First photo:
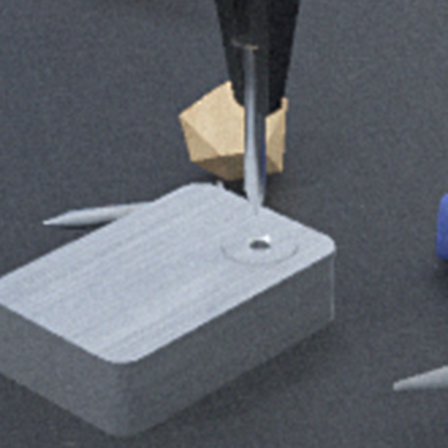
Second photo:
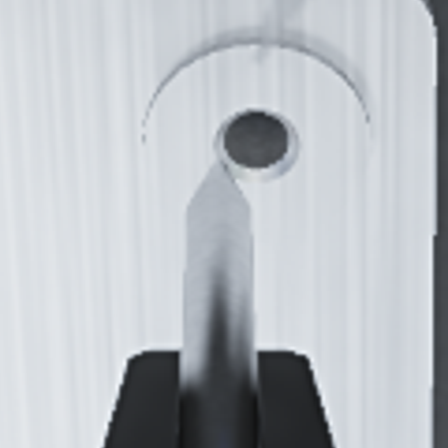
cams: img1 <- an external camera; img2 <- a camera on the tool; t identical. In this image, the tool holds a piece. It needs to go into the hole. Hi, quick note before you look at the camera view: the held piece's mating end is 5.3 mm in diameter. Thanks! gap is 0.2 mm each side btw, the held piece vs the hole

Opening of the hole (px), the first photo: x=259, y=242
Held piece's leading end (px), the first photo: x=256, y=215
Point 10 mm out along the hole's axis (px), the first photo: x=259, y=207
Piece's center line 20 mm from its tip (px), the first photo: x=255, y=144
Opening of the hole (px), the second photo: x=256, y=146
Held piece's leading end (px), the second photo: x=218, y=162
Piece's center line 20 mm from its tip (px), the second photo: x=218, y=306
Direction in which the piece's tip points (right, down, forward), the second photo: [0.00, -0.39, 0.92]
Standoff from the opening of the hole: 5.9 mm
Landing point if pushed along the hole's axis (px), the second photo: x=218, y=125
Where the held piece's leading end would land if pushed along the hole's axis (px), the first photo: x=256, y=235
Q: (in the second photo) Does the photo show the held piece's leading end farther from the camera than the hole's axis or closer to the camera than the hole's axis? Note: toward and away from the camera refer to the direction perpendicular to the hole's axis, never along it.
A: Closer
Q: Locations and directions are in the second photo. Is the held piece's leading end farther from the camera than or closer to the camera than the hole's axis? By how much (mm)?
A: 2.0 mm closer
